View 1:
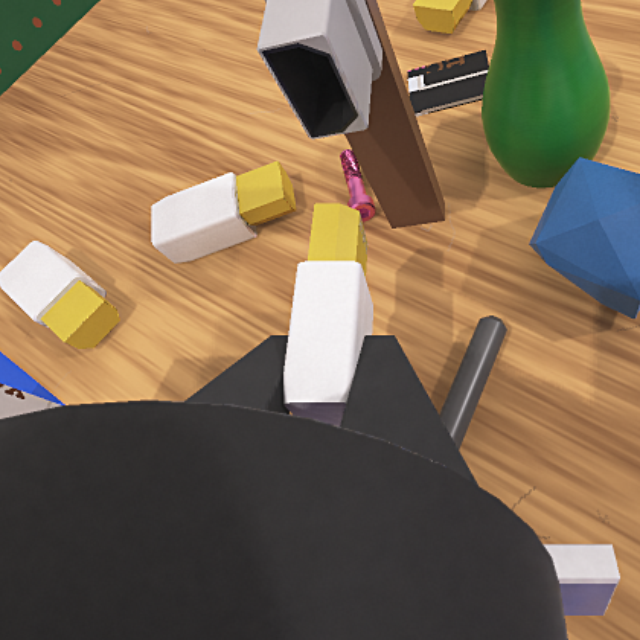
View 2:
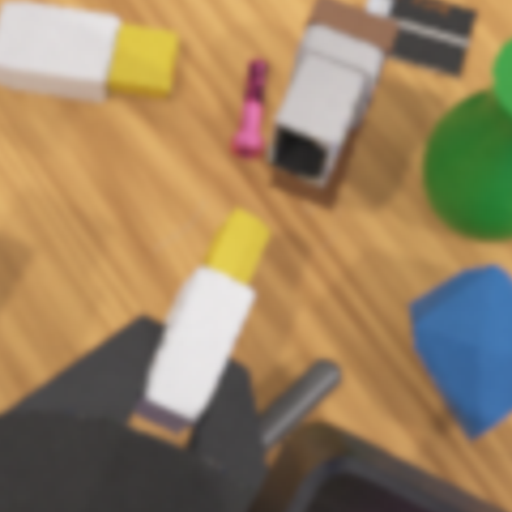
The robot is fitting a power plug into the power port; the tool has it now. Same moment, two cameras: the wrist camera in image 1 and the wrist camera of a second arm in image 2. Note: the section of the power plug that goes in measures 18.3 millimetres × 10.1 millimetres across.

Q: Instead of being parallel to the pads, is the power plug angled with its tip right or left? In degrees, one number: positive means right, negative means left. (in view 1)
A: -1

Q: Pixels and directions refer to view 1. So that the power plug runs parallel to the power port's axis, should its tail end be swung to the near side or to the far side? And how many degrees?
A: 0 degrees

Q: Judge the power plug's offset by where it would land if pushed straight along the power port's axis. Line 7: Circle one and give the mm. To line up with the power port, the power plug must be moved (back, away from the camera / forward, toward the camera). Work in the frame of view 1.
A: Forward, toward the camera, 31.1 mm

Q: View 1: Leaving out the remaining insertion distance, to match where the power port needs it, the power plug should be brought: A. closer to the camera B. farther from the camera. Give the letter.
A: A

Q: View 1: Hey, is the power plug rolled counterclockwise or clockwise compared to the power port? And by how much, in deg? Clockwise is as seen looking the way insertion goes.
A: Clockwise, 12 degrees

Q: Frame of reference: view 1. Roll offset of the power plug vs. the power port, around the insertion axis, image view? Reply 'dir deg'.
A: cw 12
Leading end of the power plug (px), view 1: (343, 227)
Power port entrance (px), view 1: (316, 92)
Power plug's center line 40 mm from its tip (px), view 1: (330, 375)
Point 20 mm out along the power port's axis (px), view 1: (306, 169)
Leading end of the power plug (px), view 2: (244, 228)
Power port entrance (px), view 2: (299, 155)
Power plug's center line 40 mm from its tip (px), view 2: (178, 377)
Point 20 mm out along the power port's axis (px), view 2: (265, 233)
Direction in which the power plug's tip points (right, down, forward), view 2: [0.39, -0.84, 0.39]
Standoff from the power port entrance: 7.6 mm
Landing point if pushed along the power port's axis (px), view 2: (256, 202)
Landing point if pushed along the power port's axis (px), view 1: (346, 203)
